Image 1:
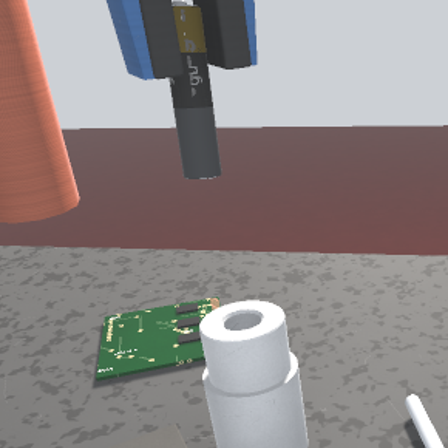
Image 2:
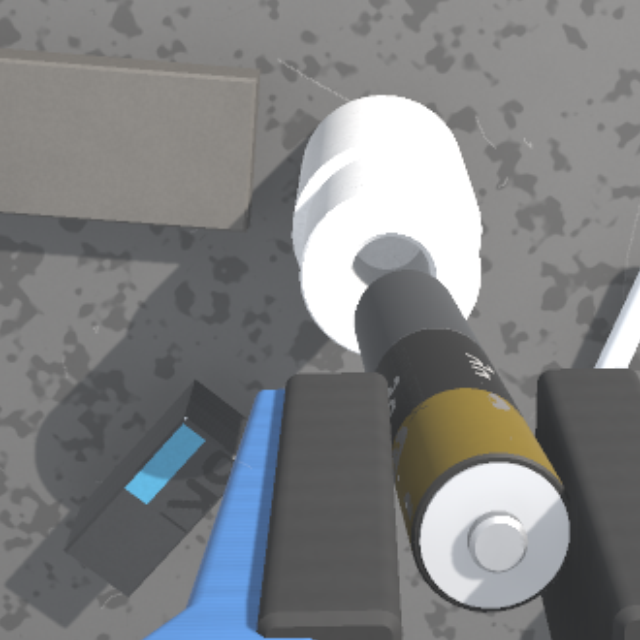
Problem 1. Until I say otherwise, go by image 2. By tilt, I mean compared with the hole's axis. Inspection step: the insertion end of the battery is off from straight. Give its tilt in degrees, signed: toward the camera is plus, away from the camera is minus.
-6.1°
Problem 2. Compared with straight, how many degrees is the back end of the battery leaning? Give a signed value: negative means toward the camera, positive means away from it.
-6.1°
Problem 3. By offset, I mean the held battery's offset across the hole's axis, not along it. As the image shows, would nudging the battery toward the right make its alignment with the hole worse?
Yes
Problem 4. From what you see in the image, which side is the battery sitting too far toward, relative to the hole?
The right
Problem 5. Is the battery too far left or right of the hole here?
right
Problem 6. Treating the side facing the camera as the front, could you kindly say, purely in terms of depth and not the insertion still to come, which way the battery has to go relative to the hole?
Toward the back
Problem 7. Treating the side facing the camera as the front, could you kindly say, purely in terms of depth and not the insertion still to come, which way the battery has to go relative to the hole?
Toward the back
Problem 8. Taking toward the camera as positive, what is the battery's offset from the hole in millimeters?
12.0 mm
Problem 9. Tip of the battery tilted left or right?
Left
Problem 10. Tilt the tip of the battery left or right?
Right
